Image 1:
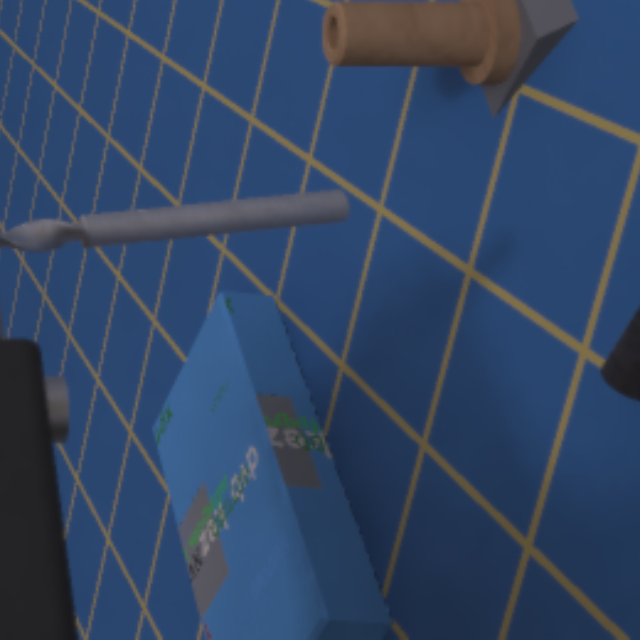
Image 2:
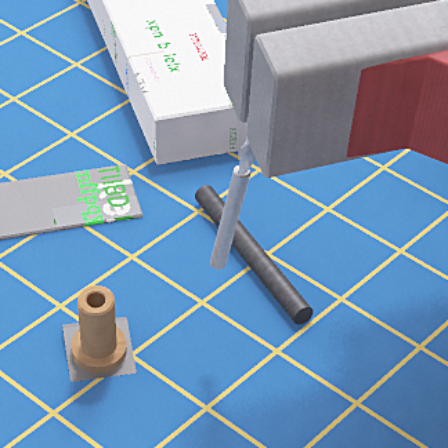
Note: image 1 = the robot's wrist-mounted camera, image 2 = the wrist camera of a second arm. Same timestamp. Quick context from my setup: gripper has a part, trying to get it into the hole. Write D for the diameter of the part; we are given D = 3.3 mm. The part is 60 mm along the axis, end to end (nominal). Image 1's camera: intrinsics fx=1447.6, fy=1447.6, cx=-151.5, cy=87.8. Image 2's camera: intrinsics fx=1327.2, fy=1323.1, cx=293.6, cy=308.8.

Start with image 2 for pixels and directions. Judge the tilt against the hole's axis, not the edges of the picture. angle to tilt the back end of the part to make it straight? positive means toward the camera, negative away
+3.2°
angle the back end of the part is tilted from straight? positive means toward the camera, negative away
-3.2°
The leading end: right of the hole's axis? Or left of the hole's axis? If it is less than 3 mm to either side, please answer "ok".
right
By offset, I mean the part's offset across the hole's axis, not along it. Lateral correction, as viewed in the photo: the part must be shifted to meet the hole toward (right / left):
Left
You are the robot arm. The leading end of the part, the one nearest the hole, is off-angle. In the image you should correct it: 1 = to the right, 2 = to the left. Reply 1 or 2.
1
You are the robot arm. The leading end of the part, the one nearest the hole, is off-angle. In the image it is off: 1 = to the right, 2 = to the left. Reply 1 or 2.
2
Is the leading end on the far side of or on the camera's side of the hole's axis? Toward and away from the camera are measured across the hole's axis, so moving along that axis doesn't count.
far side
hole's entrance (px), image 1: [331, 33]
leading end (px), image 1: [343, 205]
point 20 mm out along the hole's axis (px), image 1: [153, 33]
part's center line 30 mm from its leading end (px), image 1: [53, 235]
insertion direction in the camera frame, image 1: [1.00, 0.00, 0.00]
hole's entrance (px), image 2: [95, 299]
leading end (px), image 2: [217, 264]
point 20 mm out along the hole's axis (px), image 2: [91, 237]
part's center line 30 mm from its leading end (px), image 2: [245, 159]
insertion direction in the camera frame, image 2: [-0.08, 0.57, 0.82]
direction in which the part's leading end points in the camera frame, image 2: [-0.21, 0.61, 0.76]
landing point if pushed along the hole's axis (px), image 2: [216, 277]
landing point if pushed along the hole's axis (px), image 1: [388, 205]
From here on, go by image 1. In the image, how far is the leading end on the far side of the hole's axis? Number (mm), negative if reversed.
-16.7
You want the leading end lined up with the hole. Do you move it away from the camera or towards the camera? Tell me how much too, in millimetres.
away, 16.7 mm
